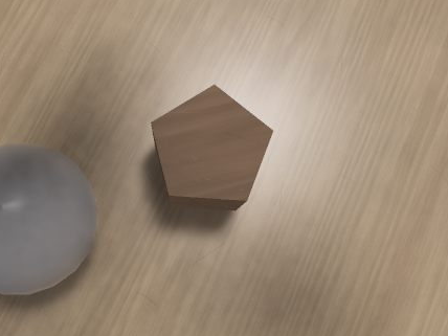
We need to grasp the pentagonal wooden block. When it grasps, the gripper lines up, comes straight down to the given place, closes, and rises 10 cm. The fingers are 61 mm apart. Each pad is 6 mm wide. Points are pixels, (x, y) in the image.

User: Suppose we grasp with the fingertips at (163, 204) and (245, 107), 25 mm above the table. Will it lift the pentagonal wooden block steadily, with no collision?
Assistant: Yes.
